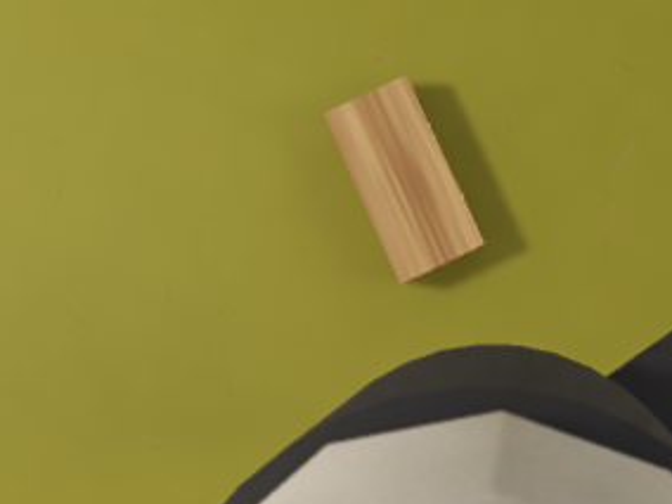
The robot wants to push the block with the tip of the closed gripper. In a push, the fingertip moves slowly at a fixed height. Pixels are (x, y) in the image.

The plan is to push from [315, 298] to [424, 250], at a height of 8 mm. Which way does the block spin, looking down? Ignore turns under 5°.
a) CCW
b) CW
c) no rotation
a
